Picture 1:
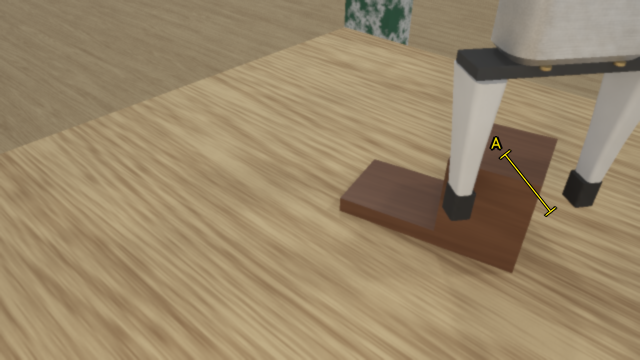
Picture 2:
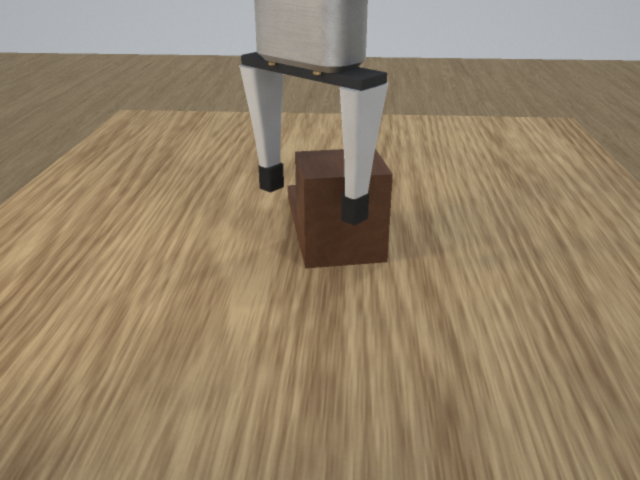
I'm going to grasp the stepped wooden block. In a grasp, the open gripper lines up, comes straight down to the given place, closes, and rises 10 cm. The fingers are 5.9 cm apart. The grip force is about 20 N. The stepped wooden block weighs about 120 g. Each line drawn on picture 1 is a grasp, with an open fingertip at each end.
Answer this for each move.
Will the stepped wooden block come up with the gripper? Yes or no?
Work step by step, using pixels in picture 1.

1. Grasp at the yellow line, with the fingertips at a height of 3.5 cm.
Open fingertips: [505, 154] and [550, 211]
Way in: clear.
The fingers overlap it by 2.6 cm from their tips.
They meet a corner or a slope.
That's too steep for friction to hold.
Answer: No
